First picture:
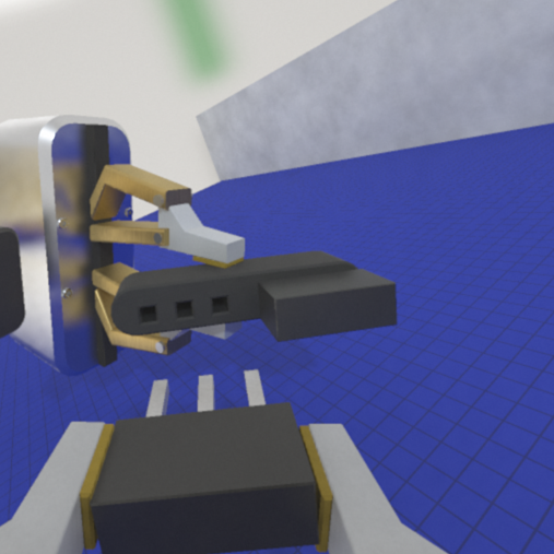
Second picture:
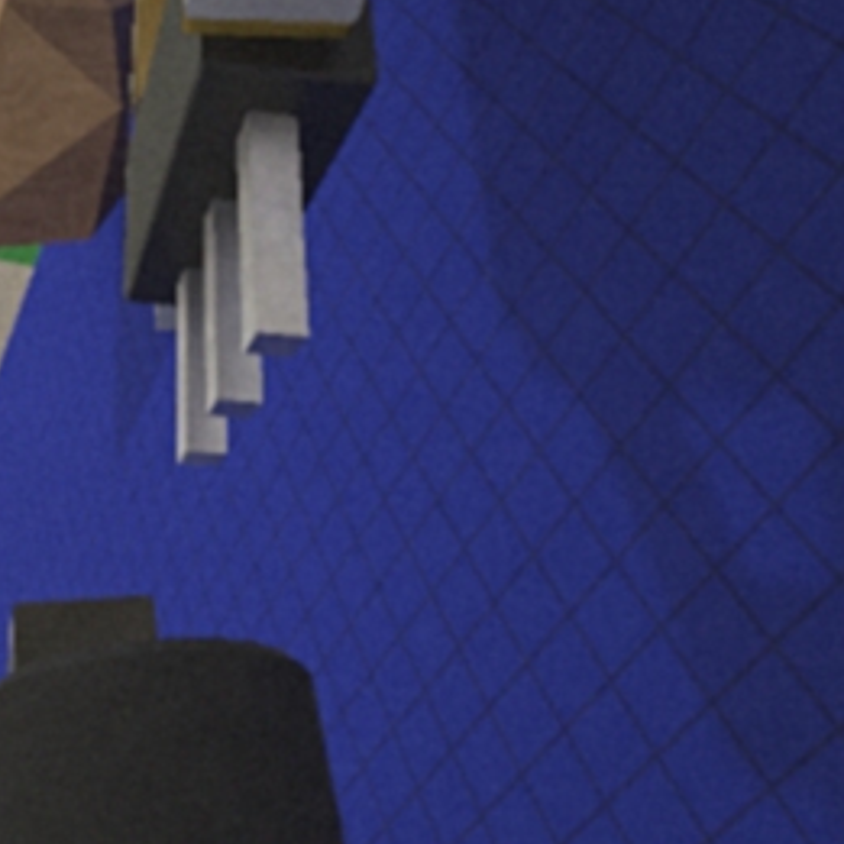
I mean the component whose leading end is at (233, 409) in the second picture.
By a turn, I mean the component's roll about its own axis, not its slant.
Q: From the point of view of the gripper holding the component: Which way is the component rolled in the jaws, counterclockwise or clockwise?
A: counterclockwise
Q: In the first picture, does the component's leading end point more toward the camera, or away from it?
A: away
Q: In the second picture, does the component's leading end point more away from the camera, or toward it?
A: toward
